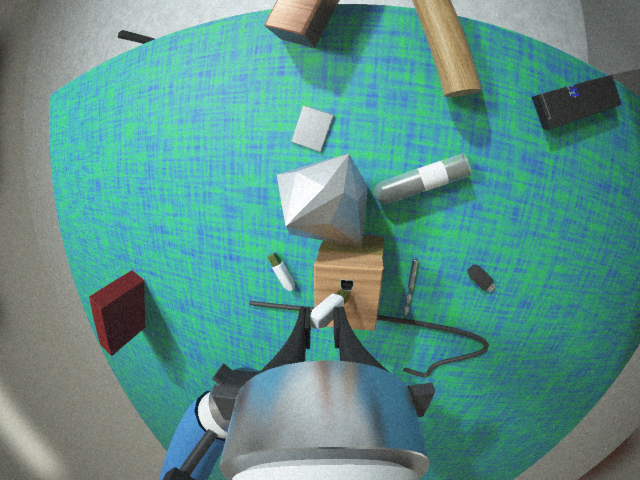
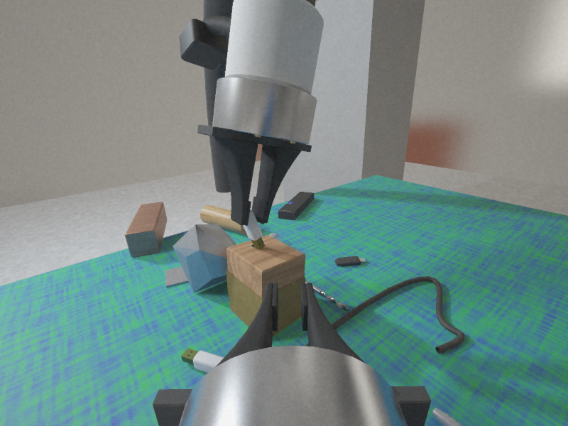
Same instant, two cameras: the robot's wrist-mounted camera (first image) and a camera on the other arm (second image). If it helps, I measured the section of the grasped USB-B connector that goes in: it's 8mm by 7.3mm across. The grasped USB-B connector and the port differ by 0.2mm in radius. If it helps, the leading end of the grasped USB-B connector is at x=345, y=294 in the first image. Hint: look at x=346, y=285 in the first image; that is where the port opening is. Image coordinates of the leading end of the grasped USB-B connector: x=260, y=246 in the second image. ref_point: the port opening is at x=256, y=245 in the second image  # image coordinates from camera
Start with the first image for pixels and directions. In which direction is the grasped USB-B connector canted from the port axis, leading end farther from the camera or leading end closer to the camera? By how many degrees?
2° farther
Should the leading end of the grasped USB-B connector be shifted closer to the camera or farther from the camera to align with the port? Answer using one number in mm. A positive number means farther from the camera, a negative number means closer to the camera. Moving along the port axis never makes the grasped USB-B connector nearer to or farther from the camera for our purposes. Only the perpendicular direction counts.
-7.0
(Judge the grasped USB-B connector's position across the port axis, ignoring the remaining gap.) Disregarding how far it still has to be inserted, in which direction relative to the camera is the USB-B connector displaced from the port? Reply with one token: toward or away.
away
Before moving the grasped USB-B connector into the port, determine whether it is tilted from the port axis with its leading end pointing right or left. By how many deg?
22° right
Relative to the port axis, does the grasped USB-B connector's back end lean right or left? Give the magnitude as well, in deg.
22° left
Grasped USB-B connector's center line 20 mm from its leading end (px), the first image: x=331, y=307
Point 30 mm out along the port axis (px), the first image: x=343, y=309
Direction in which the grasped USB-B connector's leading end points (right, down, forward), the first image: [0.51, -0.23, 0.83]
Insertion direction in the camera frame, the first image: [0.16, -0.34, 0.93]
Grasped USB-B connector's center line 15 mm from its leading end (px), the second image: x=254, y=233
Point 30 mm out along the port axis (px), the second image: x=256, y=214
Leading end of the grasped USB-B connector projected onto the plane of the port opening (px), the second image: x=260, y=248
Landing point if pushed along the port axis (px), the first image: x=345, y=293
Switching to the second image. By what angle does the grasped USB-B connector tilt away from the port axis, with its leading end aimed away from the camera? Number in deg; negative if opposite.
10
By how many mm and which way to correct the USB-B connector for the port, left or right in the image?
3.4 mm left
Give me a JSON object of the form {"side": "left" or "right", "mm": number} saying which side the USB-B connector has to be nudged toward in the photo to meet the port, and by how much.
{"side": "left", "mm": 3.4}
